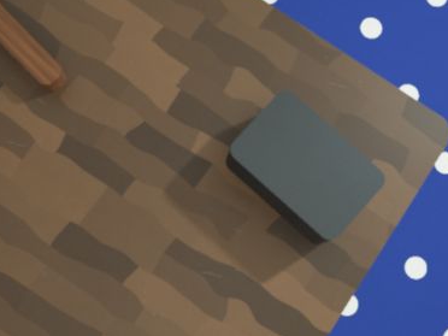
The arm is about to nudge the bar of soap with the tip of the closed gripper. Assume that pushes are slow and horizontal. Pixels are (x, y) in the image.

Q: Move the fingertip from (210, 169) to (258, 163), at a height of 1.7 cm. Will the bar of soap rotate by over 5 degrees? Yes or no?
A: Yes
